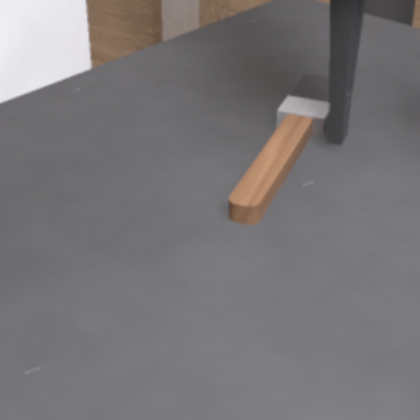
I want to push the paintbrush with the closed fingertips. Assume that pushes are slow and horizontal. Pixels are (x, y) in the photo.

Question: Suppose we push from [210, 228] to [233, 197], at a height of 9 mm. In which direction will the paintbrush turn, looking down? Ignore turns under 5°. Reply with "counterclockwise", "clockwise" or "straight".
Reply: straight
